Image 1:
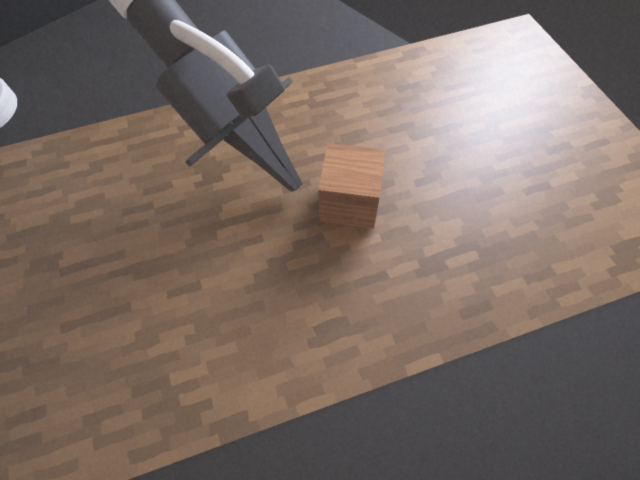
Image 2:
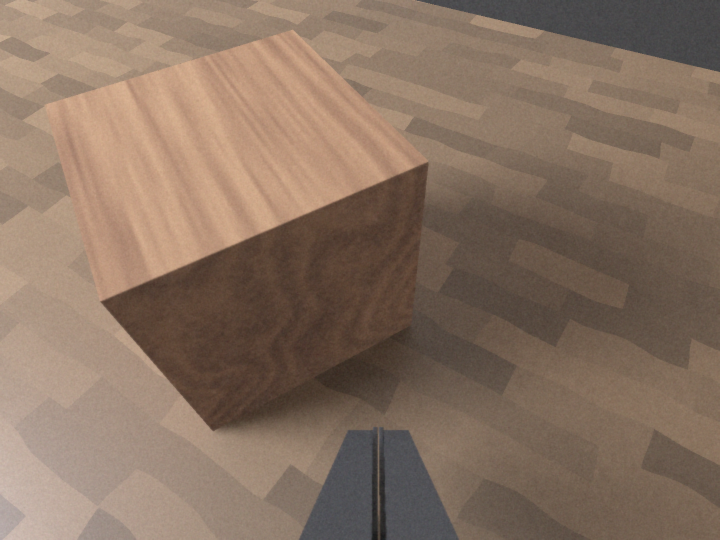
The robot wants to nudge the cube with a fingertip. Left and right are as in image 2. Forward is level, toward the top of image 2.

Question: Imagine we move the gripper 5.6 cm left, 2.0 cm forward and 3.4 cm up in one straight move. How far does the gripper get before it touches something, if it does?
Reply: About 3.3 cm
